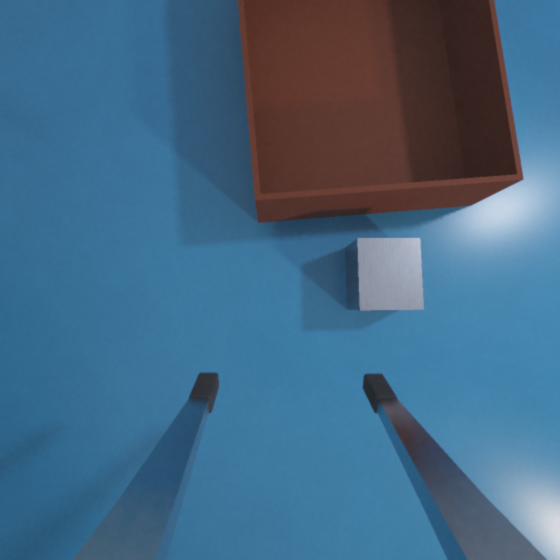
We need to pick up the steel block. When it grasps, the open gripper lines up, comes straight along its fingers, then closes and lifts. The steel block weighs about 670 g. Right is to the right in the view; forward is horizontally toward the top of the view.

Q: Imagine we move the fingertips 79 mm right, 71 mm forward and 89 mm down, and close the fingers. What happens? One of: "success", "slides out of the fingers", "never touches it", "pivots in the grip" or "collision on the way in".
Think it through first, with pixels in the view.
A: Open fingertips: [341, 258] and [424, 259]
Their height above the table: 16 mm
Way in: clear.
The fingers overlap it by 22 mm from their tips.
Width at the pads: 46 mm
Once gripped, the pads press on it head-on.
Weight: about 670 g
Center of mass: [381, 276]
The pads can hold that.
Answer: success

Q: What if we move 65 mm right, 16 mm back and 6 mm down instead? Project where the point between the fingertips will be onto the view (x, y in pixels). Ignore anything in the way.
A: [424, 410]

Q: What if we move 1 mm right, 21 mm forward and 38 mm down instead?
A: [288, 328]
